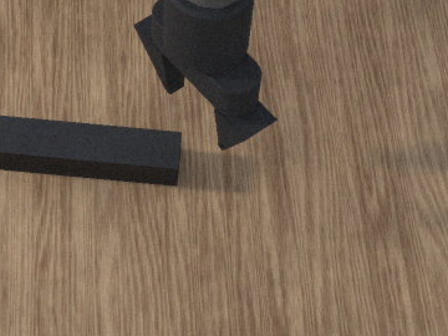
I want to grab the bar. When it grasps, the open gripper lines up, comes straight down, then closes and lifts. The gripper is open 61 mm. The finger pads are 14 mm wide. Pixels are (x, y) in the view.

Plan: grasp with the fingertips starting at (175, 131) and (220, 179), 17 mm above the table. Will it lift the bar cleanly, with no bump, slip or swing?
No.
